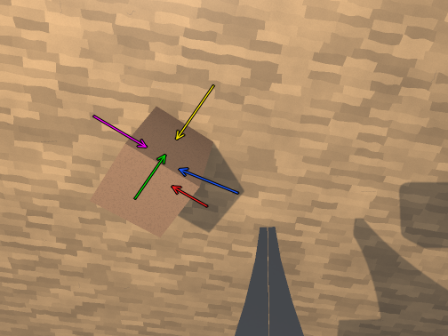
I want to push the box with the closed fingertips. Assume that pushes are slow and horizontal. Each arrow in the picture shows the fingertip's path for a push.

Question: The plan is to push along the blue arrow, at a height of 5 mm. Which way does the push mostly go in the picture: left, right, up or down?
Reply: left

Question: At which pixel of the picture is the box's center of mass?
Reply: (158, 168)

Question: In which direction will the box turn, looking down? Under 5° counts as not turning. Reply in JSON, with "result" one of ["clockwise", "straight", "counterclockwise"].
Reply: {"result": "clockwise"}
